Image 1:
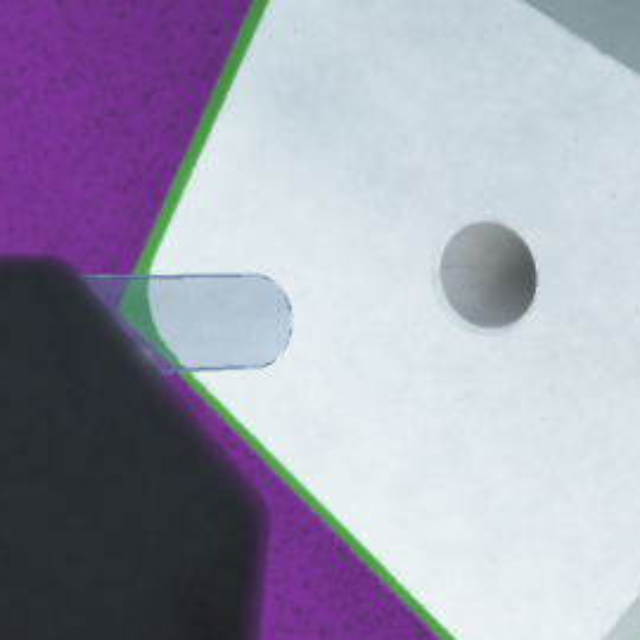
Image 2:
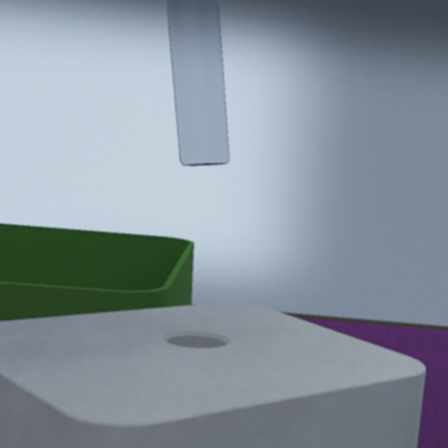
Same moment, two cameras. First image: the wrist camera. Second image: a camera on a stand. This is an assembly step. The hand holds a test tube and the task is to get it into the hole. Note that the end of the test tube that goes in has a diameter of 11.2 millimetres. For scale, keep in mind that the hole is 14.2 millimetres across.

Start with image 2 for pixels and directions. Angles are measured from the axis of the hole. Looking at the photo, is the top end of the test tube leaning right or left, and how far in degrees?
Left, 7°
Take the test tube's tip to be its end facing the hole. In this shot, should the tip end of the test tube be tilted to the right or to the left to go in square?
It should be tilted to the left.
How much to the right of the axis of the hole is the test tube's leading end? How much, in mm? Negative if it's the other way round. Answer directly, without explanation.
0.0
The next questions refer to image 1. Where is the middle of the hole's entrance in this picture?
(482, 276)
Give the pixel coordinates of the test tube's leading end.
(260, 320)
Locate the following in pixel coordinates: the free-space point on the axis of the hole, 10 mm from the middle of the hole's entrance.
(432, 286)
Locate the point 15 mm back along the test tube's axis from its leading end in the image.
(162, 323)
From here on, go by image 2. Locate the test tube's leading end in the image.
(205, 164)
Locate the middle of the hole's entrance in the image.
(196, 339)
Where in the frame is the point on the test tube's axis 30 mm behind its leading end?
(194, 22)
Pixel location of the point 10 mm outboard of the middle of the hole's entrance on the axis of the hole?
(198, 298)
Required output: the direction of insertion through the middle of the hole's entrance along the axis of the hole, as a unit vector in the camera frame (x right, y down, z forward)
[-0.10, 0.96, 0.27]
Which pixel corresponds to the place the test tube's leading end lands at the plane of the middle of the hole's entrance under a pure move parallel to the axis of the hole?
(196, 339)
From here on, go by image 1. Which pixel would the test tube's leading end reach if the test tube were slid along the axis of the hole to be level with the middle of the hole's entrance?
(482, 276)
